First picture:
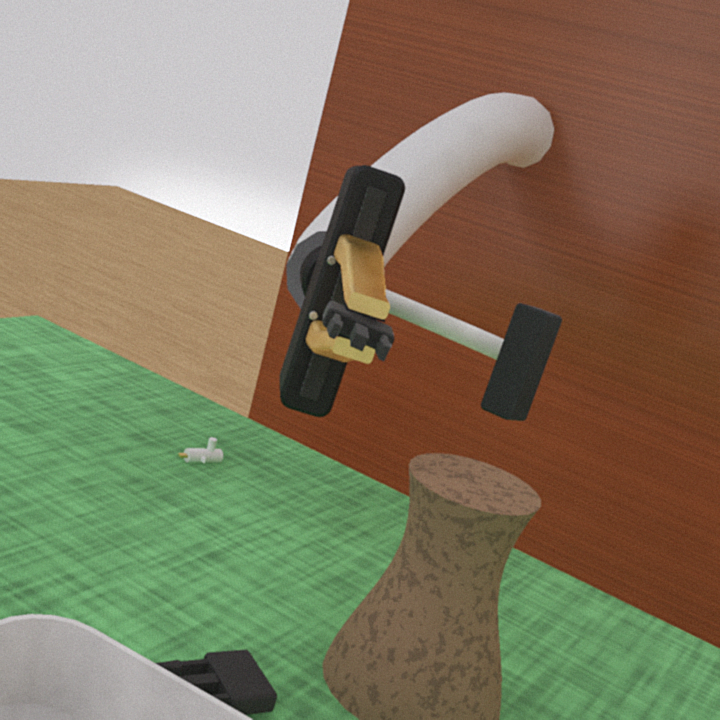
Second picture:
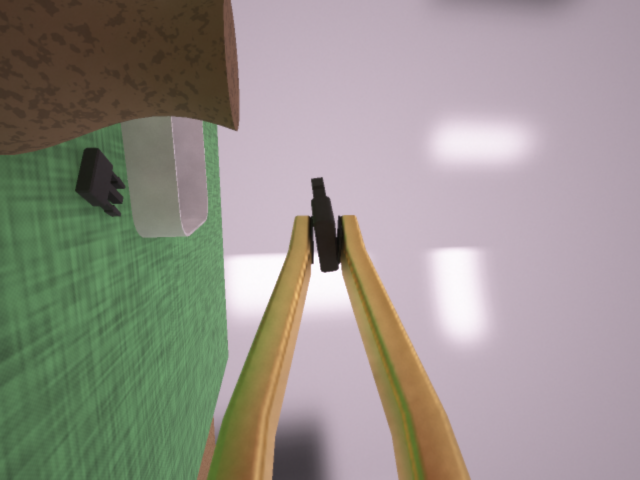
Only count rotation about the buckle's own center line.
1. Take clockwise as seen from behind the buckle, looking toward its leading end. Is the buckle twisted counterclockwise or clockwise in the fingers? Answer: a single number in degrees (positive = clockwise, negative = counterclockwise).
-6
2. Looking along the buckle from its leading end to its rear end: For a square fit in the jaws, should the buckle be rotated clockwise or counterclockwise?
counterclockwise
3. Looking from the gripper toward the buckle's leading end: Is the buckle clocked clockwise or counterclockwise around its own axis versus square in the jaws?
counterclockwise
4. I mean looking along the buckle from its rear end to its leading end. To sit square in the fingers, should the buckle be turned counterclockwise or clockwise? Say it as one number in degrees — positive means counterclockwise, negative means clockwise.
-6
